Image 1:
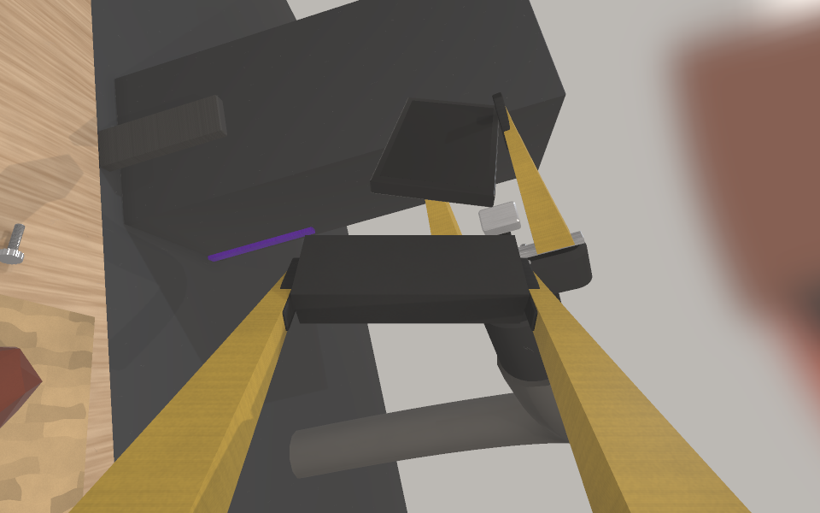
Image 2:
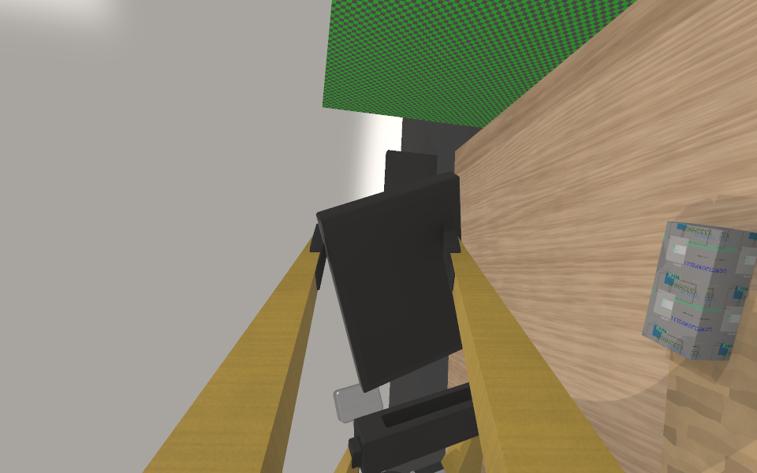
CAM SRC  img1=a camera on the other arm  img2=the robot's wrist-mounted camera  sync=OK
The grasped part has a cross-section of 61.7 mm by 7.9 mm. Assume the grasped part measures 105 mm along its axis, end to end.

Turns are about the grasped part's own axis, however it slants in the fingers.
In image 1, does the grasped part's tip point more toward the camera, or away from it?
Toward
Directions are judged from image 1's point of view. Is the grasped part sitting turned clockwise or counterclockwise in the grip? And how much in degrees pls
Clockwise, 23.6°
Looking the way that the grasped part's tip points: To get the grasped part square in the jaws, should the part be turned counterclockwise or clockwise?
Clockwise
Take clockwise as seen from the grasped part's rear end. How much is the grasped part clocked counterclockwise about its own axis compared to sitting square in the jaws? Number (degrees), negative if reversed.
23.6
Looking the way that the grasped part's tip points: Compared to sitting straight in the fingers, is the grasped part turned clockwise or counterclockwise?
Counterclockwise
